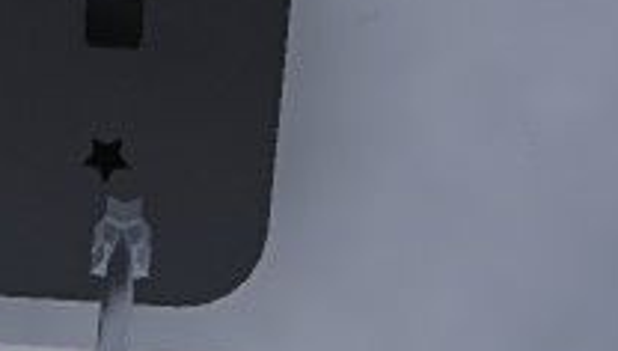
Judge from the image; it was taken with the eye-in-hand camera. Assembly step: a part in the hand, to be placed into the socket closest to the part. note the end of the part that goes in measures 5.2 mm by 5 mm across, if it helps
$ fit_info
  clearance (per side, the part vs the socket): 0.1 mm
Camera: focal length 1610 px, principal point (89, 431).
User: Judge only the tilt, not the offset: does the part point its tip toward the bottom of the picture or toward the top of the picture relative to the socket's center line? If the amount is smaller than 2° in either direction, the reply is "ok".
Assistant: up
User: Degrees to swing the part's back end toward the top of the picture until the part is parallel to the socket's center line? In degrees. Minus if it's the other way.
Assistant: 3.0
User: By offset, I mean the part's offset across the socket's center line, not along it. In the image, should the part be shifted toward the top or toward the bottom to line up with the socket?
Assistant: Toward the bottom
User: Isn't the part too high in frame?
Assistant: Yes
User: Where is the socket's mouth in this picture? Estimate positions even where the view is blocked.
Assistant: (106, 158)
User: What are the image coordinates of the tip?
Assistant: (124, 214)
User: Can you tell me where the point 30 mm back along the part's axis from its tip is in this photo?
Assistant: (114, 335)
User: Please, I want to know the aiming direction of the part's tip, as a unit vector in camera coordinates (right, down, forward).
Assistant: [0.04, -0.44, 0.90]
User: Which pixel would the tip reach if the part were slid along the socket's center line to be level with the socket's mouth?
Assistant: (129, 144)
